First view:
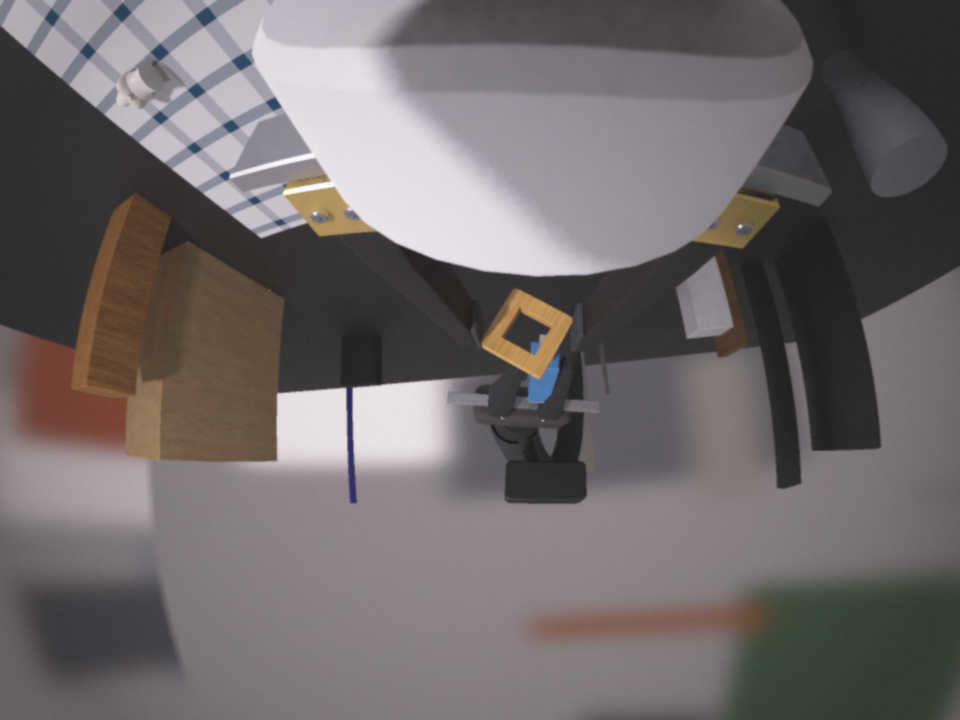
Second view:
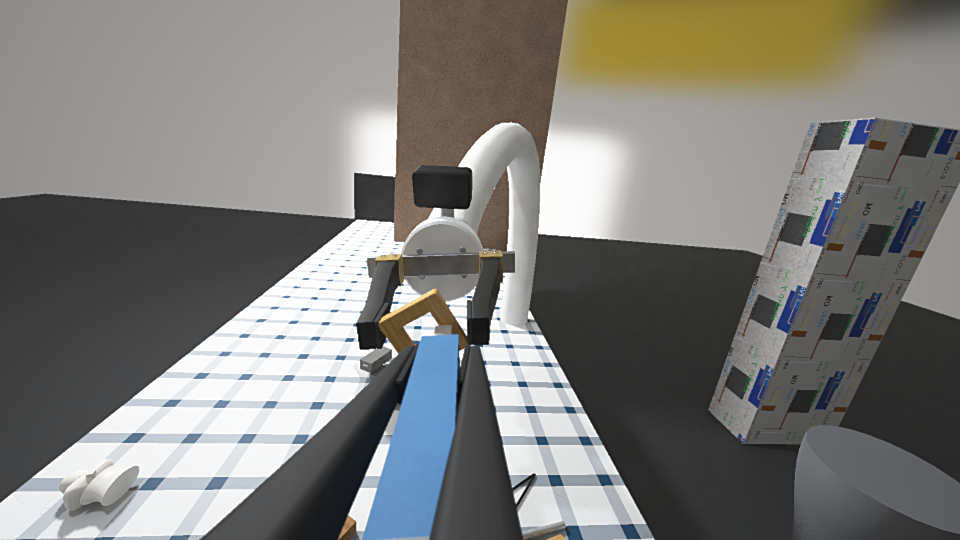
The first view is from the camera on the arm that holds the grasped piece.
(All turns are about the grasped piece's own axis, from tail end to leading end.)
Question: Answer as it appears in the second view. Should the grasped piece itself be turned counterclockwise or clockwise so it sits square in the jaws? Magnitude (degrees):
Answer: clockwise, 27.7°
